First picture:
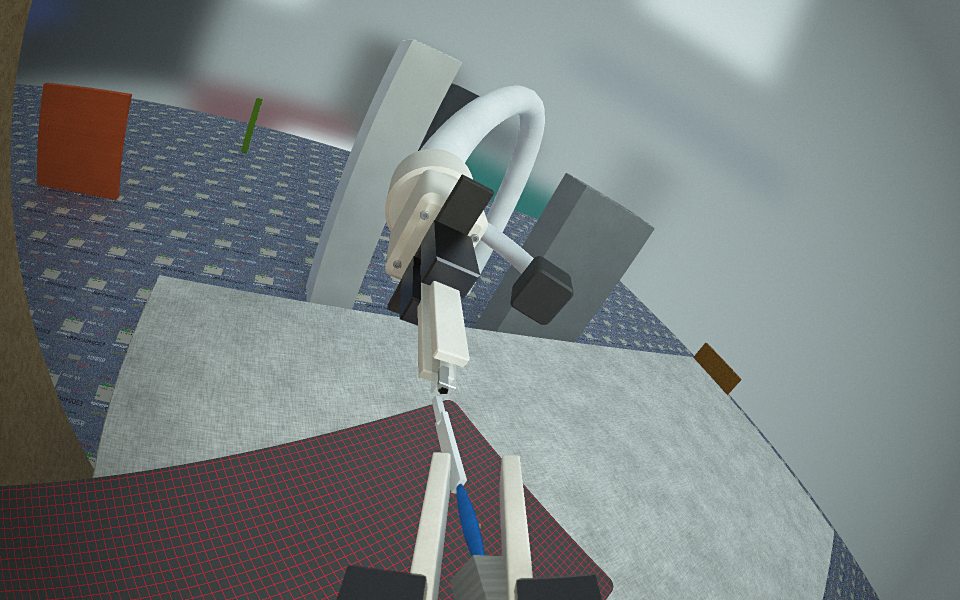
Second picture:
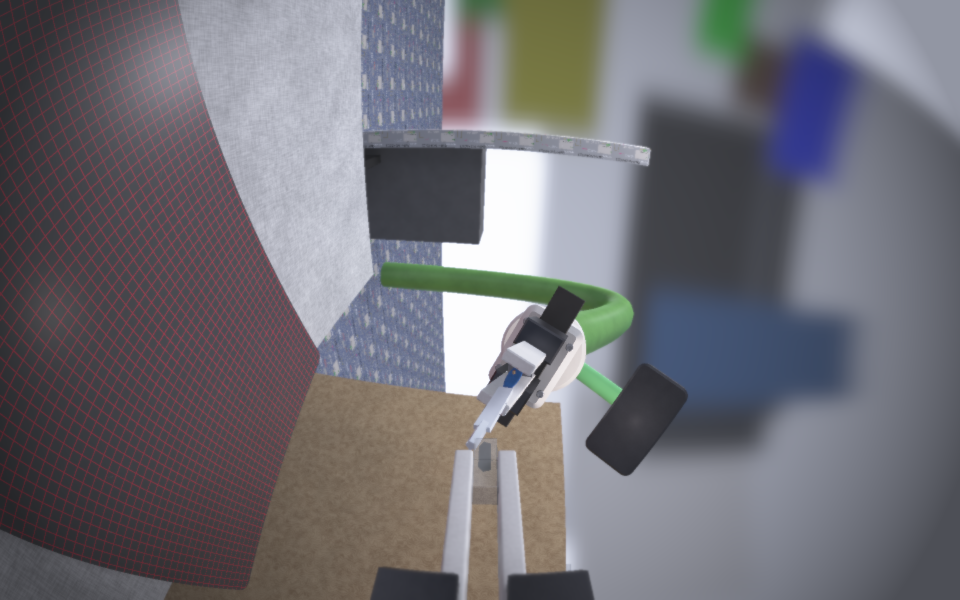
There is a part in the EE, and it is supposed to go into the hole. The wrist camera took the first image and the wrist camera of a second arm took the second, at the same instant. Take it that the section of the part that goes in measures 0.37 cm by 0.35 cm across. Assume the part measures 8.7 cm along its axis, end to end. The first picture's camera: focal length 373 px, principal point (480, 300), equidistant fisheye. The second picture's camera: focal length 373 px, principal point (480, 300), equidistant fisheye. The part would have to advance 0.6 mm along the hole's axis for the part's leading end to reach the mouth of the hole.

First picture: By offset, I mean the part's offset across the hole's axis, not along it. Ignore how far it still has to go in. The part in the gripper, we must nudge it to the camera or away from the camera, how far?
To the camera, 4.1 mm.

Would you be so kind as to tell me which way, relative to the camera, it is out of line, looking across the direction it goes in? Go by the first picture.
Away from the camera

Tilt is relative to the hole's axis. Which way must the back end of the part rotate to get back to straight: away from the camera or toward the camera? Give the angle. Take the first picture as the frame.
Away from the camera, 15°

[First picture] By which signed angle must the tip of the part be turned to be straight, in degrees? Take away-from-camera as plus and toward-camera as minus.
-15°

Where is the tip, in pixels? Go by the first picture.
(436, 399)

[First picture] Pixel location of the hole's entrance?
(443, 390)

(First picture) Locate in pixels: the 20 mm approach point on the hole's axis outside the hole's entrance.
(442, 437)

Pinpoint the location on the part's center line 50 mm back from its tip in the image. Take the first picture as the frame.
(465, 509)

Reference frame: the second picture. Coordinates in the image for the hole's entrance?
(485, 446)

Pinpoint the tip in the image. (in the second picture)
(470, 445)

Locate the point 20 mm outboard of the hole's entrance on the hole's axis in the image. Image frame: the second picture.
(486, 416)

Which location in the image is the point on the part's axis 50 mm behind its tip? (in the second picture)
(510, 381)

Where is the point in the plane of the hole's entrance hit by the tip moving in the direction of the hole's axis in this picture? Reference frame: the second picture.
(470, 447)

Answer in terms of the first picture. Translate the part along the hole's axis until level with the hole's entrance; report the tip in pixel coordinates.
(436, 398)

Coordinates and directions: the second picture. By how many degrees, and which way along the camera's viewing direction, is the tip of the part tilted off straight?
3° away from the camera
